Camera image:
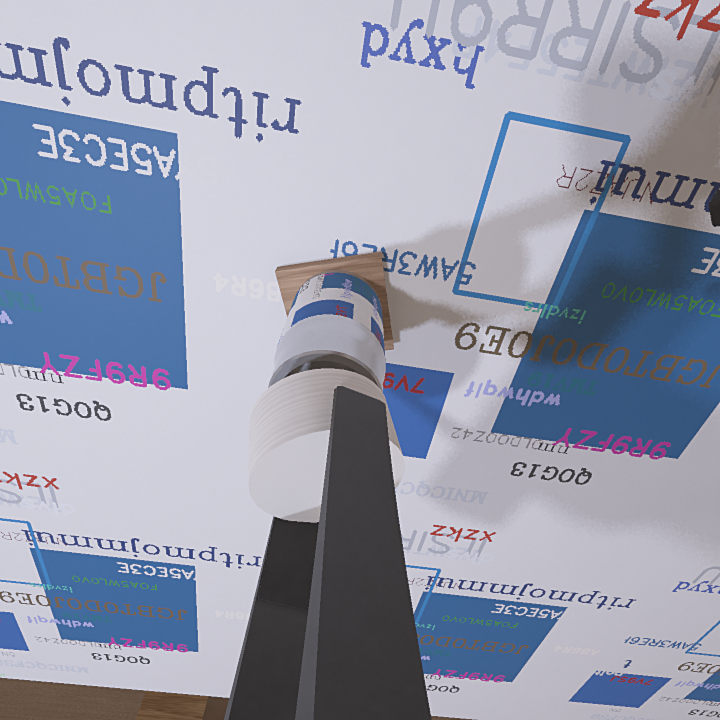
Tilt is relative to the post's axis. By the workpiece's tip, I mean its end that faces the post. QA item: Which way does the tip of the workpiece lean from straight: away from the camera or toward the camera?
The tip leans 8.1° toward the camera.
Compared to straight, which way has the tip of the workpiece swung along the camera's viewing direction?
Toward the camera
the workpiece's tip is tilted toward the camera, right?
yes
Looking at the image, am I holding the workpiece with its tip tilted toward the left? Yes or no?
Yes
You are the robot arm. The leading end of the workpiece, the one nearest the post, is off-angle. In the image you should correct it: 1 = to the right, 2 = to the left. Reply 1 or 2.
1
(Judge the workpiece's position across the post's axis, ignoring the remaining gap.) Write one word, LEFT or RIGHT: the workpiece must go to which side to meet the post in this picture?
RIGHT
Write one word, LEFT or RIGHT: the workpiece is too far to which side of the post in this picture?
LEFT
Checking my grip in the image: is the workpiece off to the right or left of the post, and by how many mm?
Left, 1.0 mm
